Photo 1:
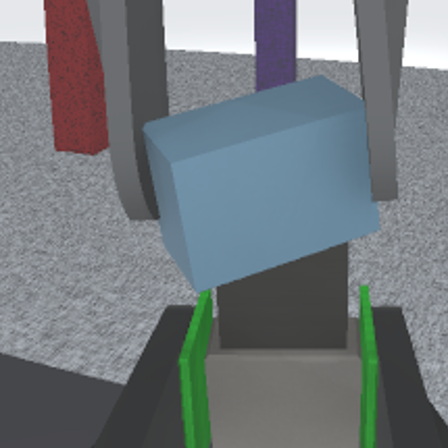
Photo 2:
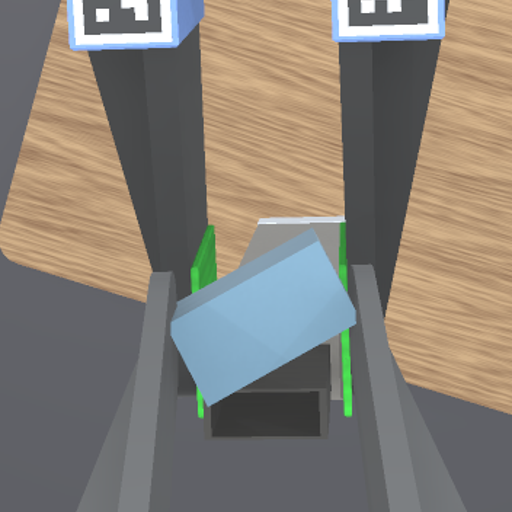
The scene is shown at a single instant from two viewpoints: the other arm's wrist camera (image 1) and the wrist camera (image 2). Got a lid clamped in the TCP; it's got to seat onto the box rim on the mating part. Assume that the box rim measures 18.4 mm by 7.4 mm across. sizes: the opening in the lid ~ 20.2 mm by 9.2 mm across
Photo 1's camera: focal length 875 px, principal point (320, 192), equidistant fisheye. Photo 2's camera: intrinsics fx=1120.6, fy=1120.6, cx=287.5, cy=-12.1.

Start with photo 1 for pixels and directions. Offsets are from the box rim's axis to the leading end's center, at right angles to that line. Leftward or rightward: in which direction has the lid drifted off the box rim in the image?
Leftward

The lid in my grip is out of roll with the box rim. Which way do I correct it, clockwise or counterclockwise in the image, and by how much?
Clockwise, by 26.5°.

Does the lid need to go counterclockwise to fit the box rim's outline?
No

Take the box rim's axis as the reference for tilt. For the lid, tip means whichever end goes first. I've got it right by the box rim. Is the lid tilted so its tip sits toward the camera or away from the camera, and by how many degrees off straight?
Tip away from the camera, 4.2°

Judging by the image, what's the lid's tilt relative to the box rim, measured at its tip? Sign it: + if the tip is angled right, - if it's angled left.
5.5°

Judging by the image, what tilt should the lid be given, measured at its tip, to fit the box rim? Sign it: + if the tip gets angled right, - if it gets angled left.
-5.5°

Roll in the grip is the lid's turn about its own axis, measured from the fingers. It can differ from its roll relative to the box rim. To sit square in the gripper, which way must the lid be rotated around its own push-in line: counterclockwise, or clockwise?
It must be rotated clockwise, by 26.5 degrees.

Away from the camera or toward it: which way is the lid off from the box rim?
toward

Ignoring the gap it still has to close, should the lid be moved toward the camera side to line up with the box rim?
No

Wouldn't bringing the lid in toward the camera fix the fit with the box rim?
No
